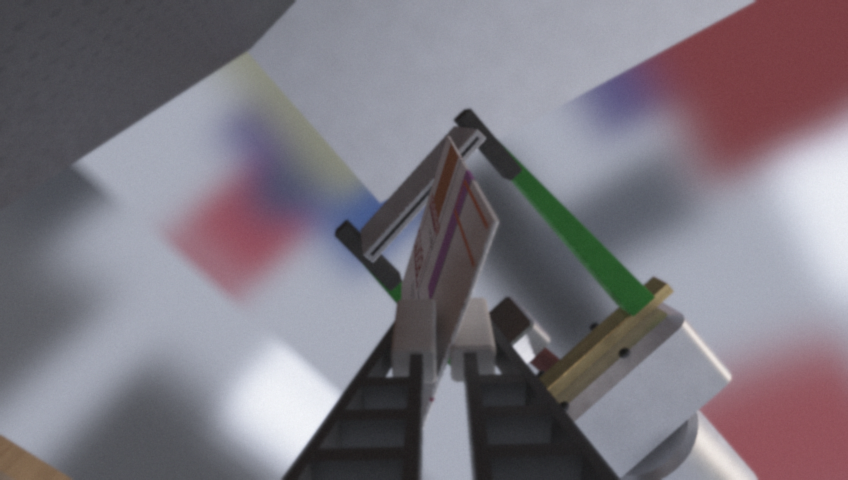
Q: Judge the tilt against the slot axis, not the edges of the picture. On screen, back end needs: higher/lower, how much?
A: Higher, 6°

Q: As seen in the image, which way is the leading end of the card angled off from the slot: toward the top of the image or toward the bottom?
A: top

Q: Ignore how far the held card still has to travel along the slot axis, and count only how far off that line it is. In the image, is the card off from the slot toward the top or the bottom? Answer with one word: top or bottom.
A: bottom

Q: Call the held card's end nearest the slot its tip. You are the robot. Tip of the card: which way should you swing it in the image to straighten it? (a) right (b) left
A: b

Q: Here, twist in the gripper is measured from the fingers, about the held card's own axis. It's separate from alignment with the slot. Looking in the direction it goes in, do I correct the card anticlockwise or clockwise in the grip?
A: anticlockwise

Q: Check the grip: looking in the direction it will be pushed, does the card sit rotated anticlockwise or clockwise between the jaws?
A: It sits rotated clockwise between the jaws.

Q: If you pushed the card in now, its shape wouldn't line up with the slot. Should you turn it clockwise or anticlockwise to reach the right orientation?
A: Turn it clockwise.
